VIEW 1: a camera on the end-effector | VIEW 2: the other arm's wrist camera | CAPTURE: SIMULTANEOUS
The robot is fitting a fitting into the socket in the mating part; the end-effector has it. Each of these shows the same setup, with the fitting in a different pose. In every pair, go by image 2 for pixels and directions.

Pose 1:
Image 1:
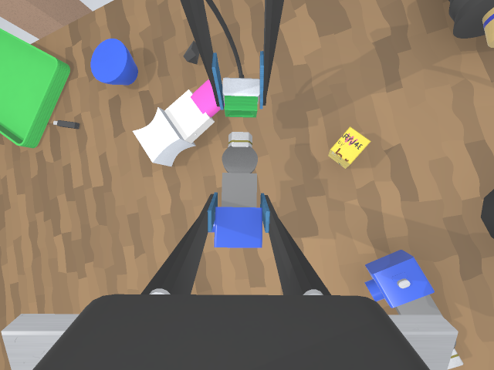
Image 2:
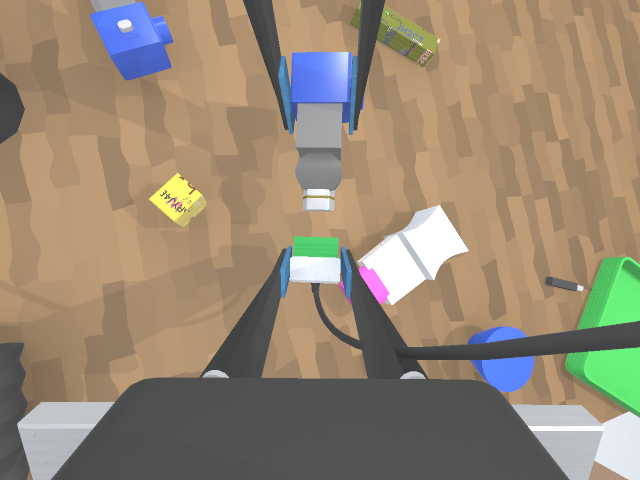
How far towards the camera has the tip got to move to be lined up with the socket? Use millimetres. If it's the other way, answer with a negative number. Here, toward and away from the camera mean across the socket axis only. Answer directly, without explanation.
0
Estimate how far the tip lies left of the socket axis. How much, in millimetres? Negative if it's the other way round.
0
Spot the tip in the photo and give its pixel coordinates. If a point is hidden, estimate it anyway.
(317, 210)

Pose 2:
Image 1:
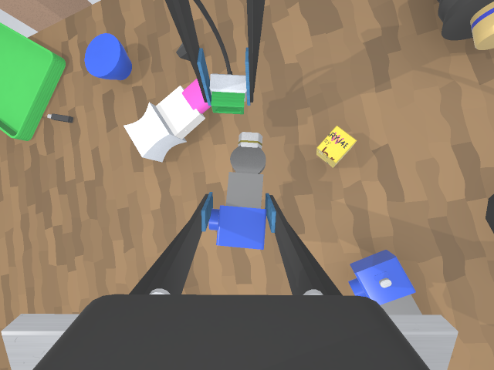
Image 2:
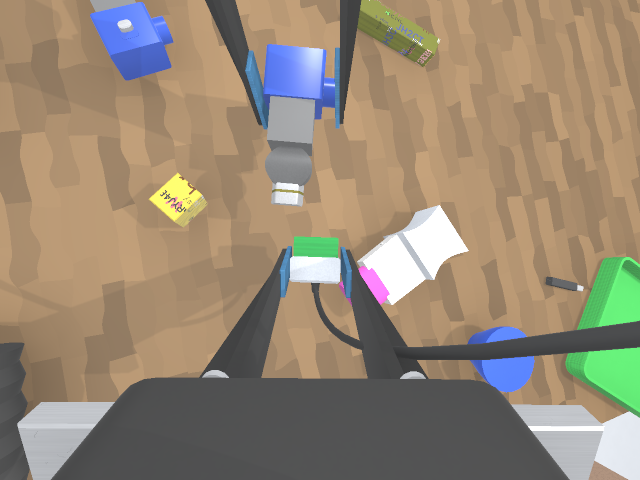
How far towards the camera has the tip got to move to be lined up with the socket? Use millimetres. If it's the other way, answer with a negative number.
1
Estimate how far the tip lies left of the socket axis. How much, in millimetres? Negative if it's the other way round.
17
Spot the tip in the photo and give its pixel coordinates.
(286, 204)
